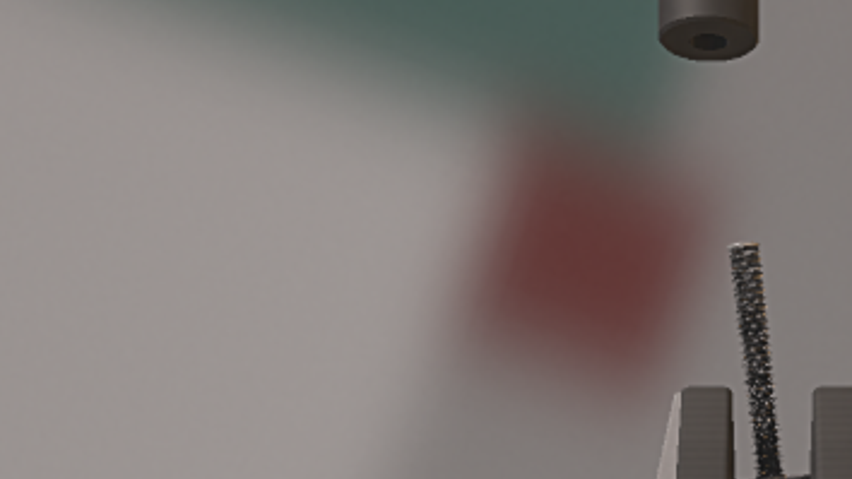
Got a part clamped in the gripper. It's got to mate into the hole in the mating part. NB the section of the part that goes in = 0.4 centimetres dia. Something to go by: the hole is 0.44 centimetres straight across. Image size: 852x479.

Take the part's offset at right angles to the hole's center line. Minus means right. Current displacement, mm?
-4.1 mm

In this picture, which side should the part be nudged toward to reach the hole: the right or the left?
It should be nudged toward the left.

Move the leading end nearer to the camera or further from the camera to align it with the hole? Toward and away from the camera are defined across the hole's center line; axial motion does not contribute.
Nearer

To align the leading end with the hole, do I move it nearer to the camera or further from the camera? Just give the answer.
Nearer

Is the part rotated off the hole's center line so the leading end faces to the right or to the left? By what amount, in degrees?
Left, 7°

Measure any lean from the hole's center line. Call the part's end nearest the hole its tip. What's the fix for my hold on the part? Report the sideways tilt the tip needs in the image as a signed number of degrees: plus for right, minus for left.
7°

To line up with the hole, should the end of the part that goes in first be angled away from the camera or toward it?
away

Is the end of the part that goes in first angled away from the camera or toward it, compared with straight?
toward

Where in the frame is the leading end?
(743, 244)

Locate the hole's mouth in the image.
(708, 42)

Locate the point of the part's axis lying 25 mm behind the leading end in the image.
(767, 452)

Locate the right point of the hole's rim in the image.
(727, 42)

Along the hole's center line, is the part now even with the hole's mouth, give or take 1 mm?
No

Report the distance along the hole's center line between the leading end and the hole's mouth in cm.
2.17 cm

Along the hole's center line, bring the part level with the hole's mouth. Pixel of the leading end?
(743, 67)
